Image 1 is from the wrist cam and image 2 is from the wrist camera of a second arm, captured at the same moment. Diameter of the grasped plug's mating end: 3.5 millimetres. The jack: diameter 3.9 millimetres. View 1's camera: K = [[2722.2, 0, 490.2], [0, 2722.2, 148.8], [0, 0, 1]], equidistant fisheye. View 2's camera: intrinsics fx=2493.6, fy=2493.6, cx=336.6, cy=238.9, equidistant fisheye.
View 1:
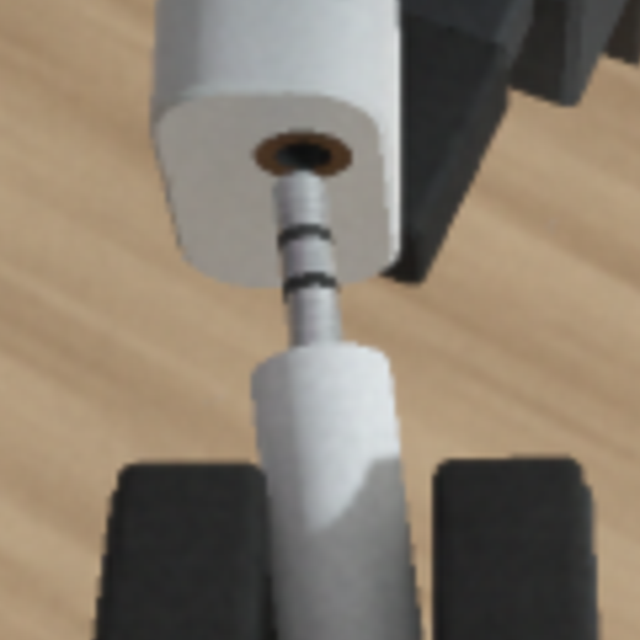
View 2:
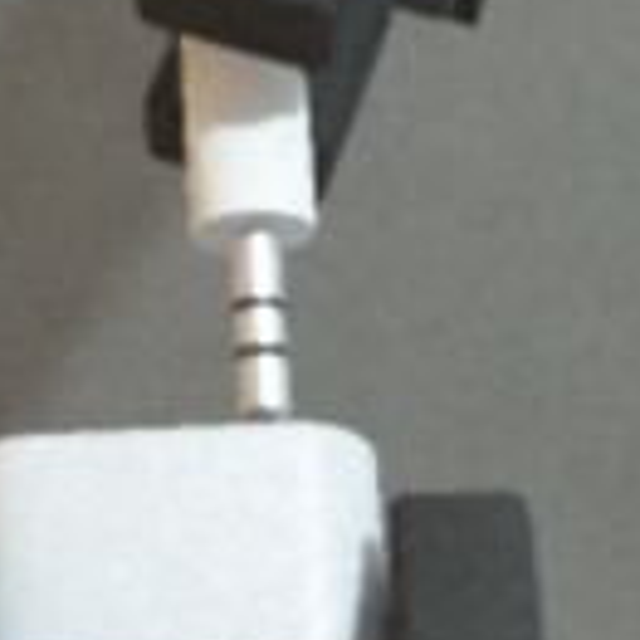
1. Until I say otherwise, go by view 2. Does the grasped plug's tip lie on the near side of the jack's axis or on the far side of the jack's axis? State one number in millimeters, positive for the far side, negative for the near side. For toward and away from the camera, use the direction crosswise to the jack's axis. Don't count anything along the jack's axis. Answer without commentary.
0
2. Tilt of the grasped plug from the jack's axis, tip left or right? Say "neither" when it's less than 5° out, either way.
neither
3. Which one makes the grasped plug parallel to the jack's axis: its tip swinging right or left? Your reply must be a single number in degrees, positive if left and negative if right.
0
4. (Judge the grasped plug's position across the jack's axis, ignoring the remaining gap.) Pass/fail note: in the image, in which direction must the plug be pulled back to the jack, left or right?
Left
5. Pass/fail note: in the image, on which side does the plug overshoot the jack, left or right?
Right
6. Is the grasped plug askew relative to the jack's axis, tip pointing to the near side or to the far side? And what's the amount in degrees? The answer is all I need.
7° to the far side
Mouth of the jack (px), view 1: (303,155)
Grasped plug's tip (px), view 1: (298,180)
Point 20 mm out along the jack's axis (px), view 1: (297,433)
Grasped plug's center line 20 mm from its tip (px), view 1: (329,461)
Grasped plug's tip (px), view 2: (265,420)
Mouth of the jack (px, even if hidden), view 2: (245,456)
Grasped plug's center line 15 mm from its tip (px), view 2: (252,220)
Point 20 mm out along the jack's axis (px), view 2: (231,202)
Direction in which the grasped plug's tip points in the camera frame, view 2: [0.07, 0.93, -0.36]
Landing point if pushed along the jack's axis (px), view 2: (267,456)
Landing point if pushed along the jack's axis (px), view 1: (298,144)
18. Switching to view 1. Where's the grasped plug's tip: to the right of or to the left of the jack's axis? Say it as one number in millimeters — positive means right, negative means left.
0
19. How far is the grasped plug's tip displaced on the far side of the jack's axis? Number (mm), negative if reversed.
-2
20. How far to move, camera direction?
2 mm away from the camera.
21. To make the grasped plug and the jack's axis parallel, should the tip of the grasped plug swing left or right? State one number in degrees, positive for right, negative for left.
7
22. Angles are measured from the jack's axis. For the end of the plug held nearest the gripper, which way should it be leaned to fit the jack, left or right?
left
